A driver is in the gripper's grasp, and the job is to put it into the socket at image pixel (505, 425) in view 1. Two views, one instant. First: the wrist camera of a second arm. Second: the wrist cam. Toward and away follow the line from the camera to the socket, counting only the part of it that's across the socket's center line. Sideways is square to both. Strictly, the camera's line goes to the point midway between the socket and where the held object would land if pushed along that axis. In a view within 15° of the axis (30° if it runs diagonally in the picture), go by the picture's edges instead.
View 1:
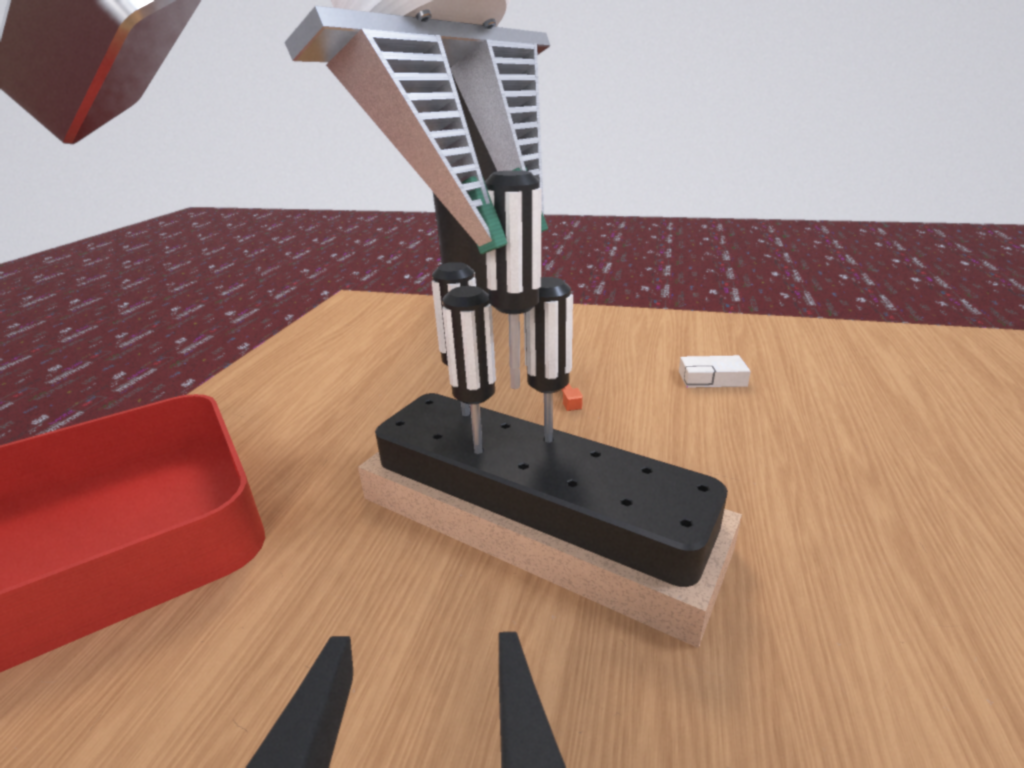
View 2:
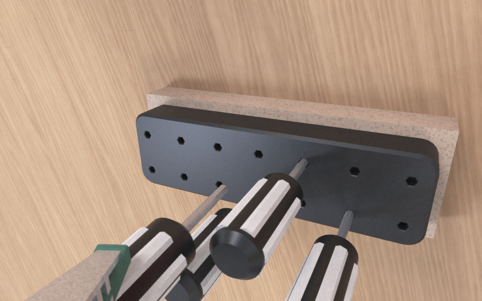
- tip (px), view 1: [515, 387]
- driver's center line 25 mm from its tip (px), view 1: [514, 332]
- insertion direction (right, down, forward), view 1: [0.04, 0.87, 0.49]
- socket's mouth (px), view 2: [301, 203]
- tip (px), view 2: [224, 188]
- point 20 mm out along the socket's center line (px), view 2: [289, 223]
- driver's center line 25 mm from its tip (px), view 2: [192, 220]
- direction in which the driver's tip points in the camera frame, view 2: [0.44, -0.40, 0.81]
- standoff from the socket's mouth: 42.2 mm
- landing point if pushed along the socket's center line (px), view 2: [261, 152]
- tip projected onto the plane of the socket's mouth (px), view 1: [518, 466]

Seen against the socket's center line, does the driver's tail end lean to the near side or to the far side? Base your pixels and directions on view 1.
far side

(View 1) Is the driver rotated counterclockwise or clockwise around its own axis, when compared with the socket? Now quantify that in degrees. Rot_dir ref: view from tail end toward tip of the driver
Hard to tell from this view: probably between 23 degrees clockwise and 6 degrees counterclockwise. A closer look or another angle would help.

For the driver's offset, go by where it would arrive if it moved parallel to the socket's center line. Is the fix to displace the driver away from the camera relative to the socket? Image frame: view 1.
Yes

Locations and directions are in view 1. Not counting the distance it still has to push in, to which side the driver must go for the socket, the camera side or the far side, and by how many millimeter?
To the far side, 34.4 mm.

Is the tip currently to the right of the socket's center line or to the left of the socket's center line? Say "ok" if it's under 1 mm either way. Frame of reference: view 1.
right

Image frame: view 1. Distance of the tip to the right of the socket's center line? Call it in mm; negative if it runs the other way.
5.3

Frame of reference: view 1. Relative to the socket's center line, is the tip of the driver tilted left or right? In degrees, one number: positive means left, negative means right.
1
